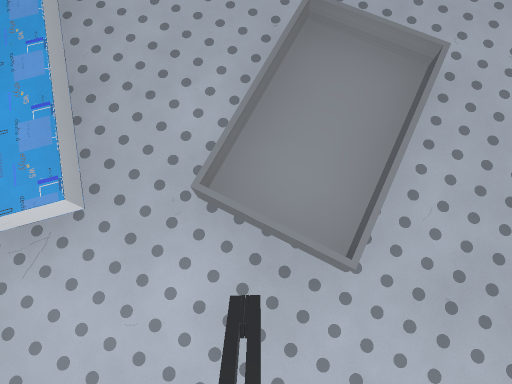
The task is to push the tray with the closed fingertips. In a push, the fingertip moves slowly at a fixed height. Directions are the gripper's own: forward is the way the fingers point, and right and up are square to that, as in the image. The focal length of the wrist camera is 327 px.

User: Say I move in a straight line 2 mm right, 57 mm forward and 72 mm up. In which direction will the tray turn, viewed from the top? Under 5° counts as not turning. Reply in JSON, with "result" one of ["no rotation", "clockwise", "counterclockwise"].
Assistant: {"result": "clockwise"}

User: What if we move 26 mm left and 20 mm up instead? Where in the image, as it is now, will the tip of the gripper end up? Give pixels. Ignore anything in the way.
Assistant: (195, 272)

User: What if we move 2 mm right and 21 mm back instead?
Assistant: (248, 329)
